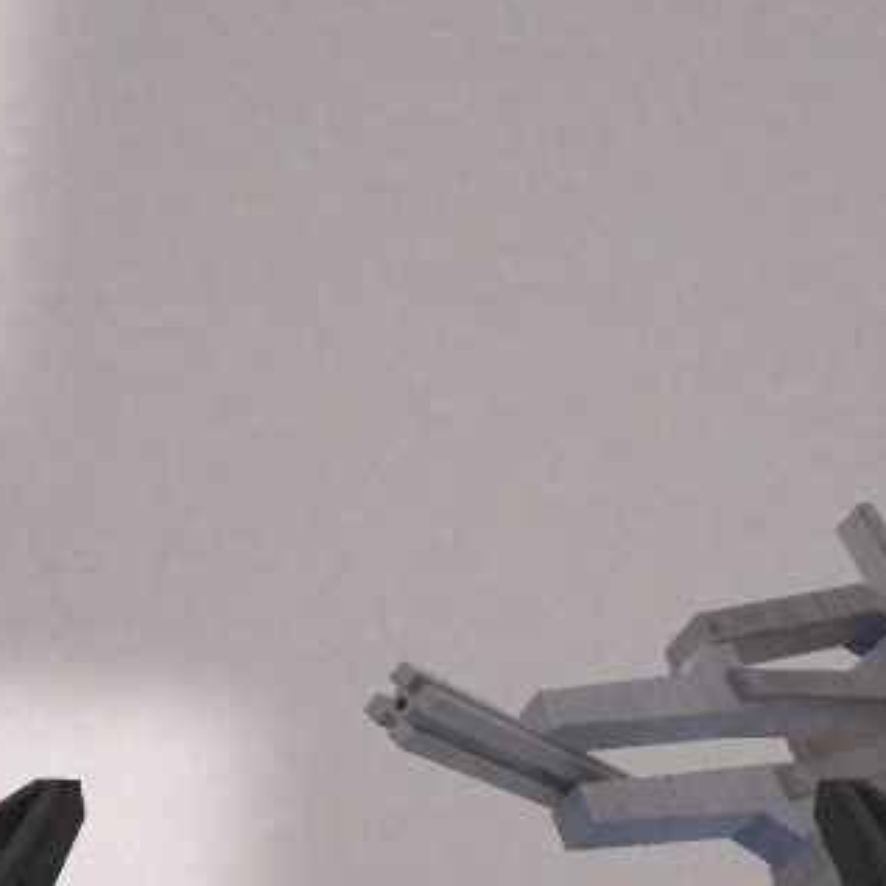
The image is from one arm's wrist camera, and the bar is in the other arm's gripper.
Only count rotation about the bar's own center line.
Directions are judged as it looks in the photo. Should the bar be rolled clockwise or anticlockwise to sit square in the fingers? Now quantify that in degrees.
22° clockwise
